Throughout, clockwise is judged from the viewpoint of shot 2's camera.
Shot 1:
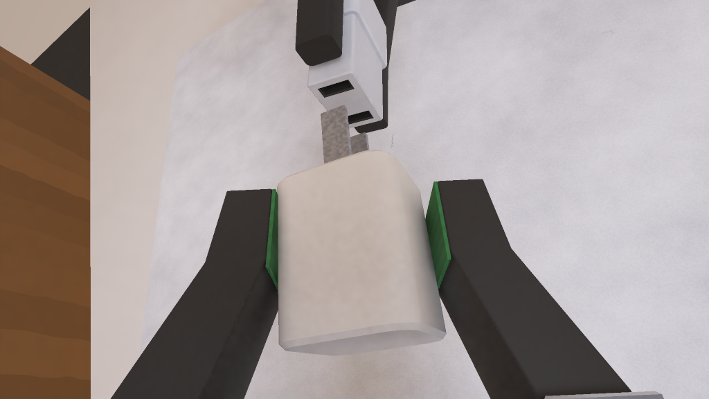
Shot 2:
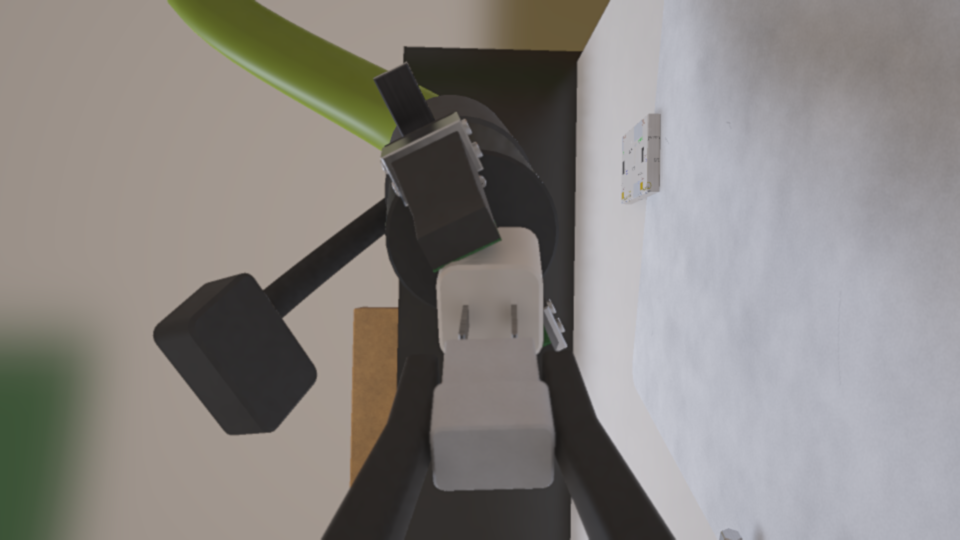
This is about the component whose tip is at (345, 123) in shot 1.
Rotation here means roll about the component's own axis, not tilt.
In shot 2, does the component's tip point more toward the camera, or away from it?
Toward
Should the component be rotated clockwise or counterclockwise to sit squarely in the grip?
Counterclockwise
